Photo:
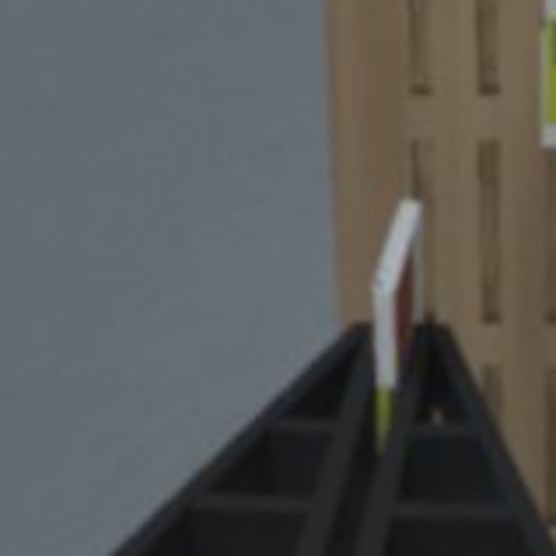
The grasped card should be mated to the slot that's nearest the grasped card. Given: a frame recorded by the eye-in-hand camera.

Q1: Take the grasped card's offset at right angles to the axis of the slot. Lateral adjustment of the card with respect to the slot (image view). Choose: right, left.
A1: Left
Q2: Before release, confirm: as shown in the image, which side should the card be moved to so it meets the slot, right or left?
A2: Left
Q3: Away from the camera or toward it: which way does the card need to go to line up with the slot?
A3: toward
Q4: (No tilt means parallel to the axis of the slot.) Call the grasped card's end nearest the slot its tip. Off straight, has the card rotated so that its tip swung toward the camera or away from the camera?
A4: Away from the camera
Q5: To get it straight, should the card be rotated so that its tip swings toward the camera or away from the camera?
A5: Toward the camera
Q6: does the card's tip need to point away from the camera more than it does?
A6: no
